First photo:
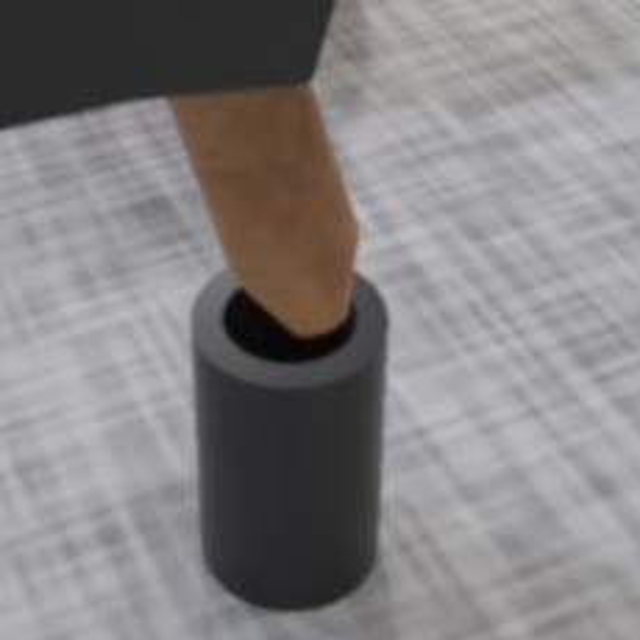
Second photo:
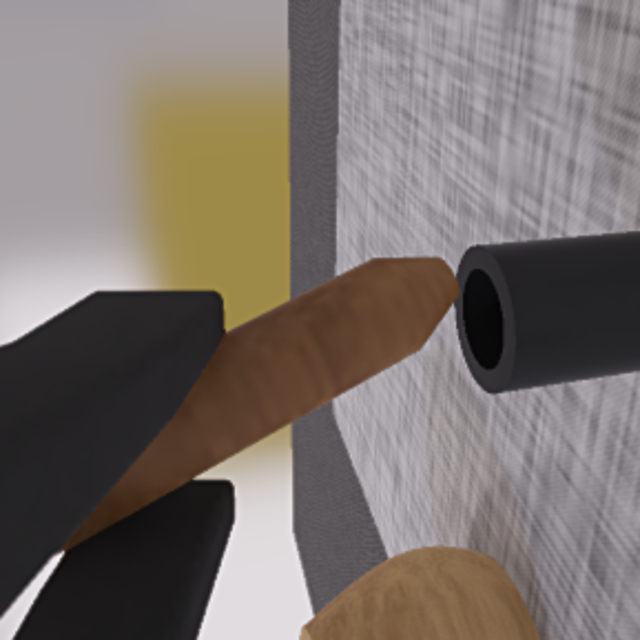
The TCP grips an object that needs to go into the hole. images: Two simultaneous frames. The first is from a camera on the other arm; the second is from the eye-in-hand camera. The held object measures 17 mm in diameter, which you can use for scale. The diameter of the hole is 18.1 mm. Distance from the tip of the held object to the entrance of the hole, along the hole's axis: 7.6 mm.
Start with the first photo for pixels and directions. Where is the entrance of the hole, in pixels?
(289, 316)

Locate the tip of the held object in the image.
(318, 317)

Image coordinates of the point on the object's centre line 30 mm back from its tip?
(244, 108)

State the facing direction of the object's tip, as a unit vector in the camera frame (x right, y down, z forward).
[0.31, 0.89, 0.34]

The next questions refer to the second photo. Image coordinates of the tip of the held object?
(446, 277)

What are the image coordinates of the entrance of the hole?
(482, 319)

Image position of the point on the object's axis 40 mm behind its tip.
(229, 393)

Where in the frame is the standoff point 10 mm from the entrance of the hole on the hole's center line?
(429, 325)

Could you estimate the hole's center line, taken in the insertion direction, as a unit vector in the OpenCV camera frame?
[0.95, -0.07, 0.30]

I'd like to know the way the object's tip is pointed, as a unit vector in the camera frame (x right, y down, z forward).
[0.84, -0.42, 0.34]

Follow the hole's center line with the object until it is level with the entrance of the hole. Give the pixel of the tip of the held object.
(487, 272)

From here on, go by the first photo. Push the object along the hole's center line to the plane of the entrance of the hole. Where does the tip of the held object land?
(317, 362)

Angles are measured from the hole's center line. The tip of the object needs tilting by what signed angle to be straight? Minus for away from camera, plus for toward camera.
-11°

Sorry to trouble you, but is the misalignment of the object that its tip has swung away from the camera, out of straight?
No

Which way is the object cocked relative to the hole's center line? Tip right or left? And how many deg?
Right, 18°

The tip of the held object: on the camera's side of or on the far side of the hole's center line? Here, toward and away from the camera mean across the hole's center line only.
Camera's side

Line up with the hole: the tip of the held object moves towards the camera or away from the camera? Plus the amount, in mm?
Away, 8 mm
